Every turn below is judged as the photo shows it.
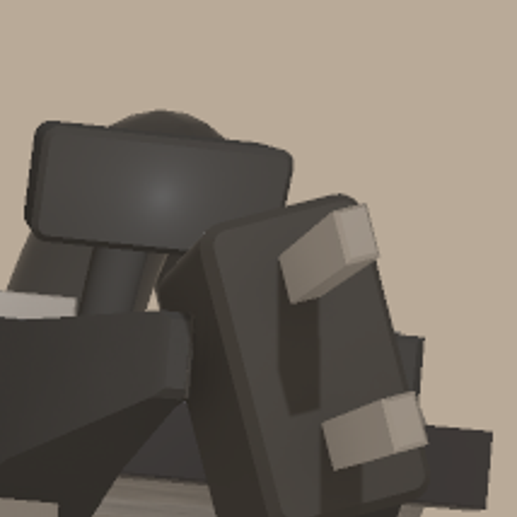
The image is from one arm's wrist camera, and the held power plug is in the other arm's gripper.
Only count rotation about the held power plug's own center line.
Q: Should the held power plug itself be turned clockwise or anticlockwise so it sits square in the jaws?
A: clockwise
